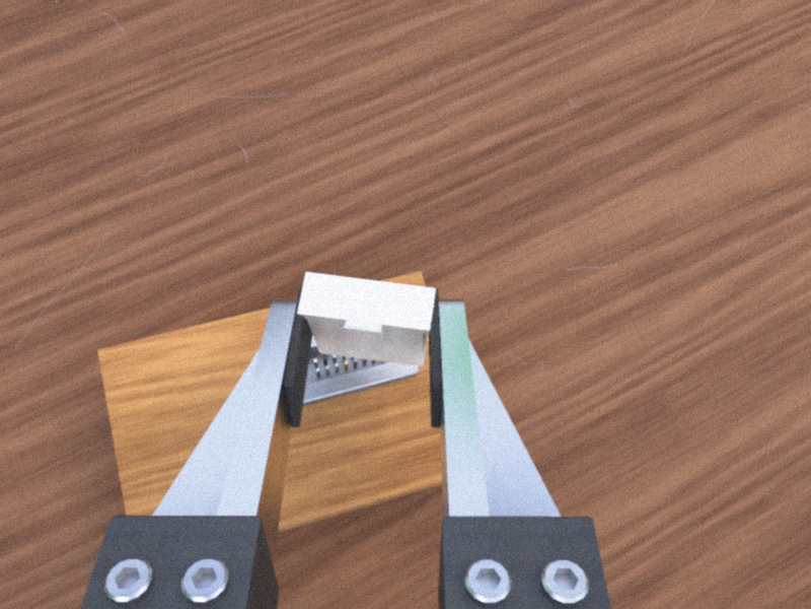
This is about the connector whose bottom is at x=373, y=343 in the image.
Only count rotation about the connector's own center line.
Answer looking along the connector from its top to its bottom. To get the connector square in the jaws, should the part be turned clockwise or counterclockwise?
counterclockwise
